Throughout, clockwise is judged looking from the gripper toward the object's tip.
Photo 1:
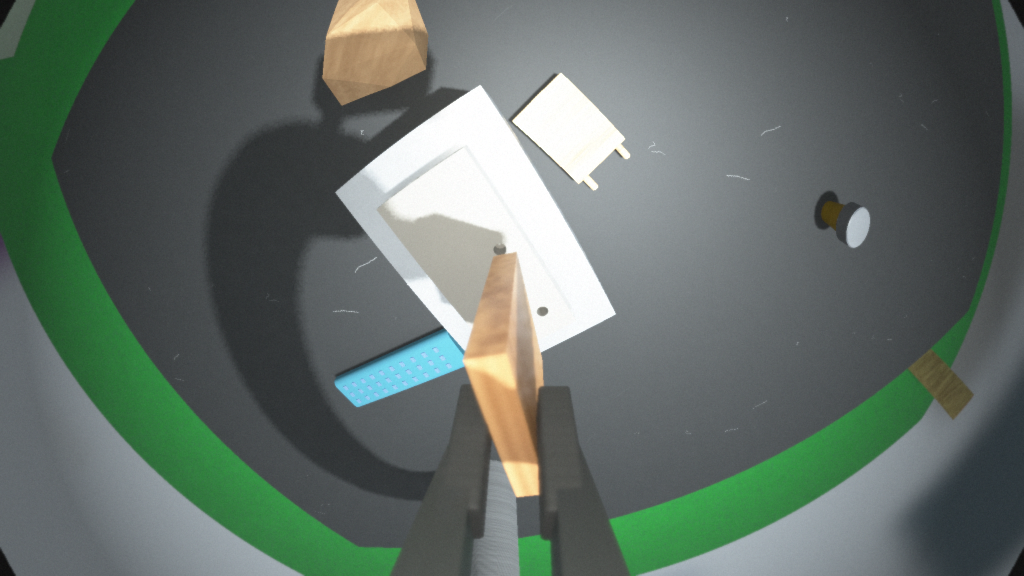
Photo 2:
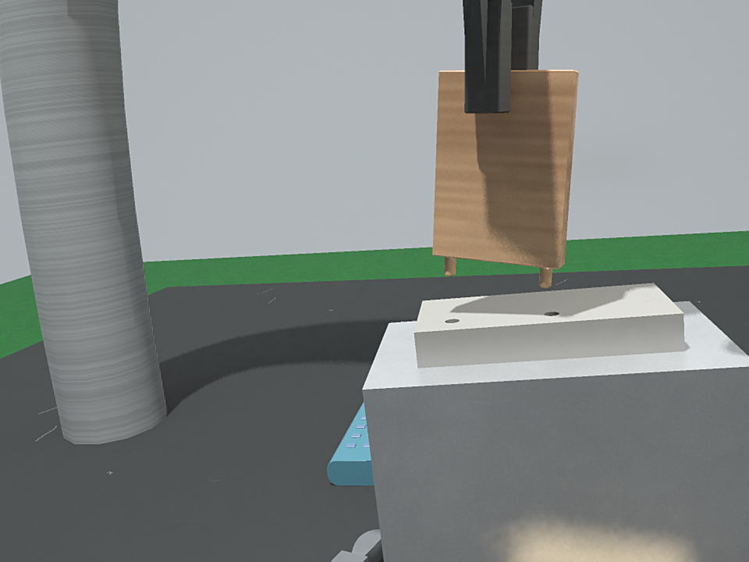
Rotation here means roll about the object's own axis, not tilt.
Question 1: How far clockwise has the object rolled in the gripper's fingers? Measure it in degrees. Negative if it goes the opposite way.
-13.7
